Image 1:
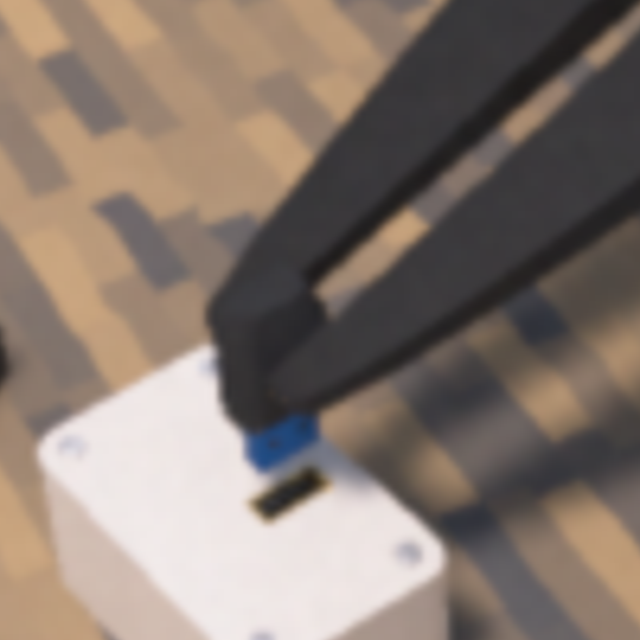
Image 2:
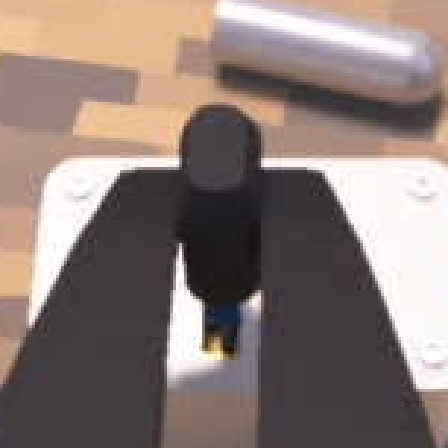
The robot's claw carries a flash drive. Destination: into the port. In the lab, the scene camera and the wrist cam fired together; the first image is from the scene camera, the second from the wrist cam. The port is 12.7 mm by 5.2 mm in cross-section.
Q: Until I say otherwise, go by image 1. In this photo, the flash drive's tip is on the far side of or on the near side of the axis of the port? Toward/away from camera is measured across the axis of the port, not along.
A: Far side
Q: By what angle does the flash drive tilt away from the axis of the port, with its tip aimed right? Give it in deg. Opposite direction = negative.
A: 0
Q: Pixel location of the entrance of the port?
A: (289, 494)
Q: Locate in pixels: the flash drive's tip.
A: (282, 451)
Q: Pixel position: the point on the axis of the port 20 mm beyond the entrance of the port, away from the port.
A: (281, 407)
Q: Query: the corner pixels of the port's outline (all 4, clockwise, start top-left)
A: (247, 503), (311, 466), (331, 484), (267, 522)
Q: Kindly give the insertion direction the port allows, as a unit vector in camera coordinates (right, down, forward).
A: [0.12, 0.72, 0.68]
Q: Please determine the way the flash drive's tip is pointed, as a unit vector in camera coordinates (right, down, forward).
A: [0.12, 0.72, 0.68]
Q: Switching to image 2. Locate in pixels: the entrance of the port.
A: (218, 314)
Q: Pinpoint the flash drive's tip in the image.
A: (227, 289)
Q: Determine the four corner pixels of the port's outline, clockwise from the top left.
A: (202, 275), (237, 275), (236, 353), (199, 353)
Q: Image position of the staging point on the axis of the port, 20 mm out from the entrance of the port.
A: (212, 244)
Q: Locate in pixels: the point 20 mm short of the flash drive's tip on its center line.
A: (222, 213)
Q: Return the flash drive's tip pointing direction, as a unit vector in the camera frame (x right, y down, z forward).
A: [0.00, 0.56, 0.83]
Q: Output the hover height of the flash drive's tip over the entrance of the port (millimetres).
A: 8.5 mm
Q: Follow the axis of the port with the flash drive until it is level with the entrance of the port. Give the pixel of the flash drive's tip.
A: (229, 316)
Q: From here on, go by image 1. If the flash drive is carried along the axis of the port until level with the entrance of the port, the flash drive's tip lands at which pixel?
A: (285, 487)
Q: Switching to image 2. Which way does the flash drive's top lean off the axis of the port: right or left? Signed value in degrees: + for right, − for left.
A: 0
